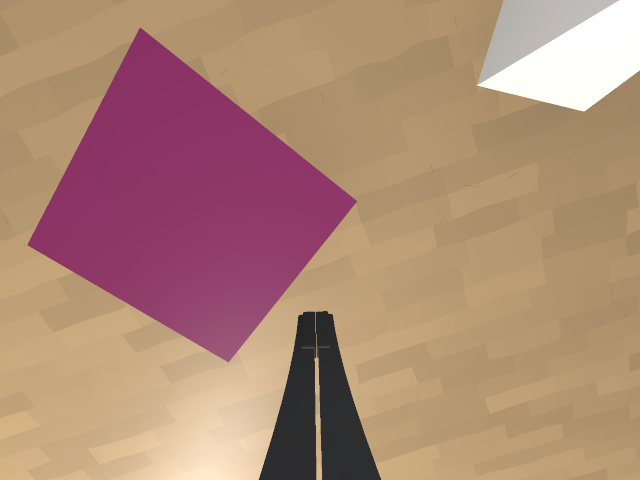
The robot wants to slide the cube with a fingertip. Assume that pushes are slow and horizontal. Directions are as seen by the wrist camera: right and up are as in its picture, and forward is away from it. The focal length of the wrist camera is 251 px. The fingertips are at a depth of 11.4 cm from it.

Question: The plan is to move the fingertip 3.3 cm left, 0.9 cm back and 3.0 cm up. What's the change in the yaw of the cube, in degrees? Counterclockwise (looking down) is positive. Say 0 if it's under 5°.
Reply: -21

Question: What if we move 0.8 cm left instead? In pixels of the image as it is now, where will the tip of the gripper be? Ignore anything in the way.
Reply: (298, 317)

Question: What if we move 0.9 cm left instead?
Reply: (295, 317)

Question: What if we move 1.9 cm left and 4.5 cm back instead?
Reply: (244, 366)

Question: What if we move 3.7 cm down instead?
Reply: (315, 399)

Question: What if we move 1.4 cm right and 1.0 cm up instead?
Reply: (345, 294)
